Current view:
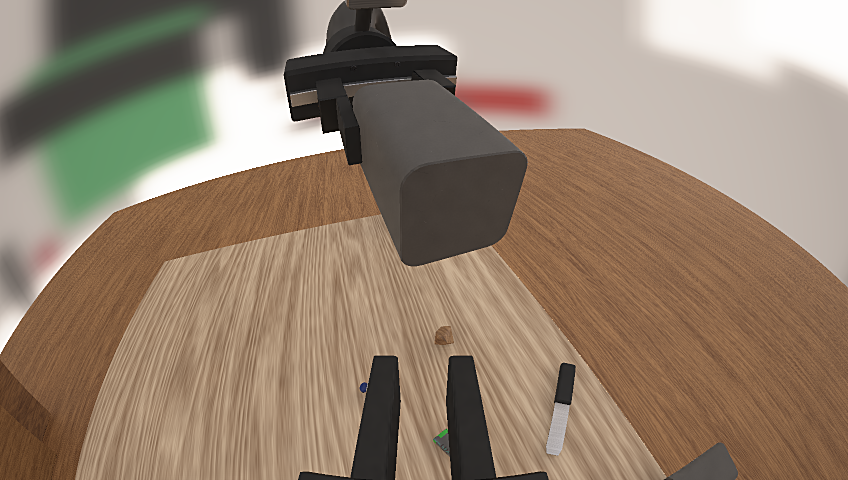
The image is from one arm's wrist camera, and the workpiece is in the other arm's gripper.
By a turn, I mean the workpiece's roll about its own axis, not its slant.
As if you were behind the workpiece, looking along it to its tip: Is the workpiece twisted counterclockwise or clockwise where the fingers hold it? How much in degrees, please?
0.0°

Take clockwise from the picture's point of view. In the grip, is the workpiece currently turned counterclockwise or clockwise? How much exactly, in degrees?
0.0°

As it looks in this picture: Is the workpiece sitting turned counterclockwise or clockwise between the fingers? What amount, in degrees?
0.0°
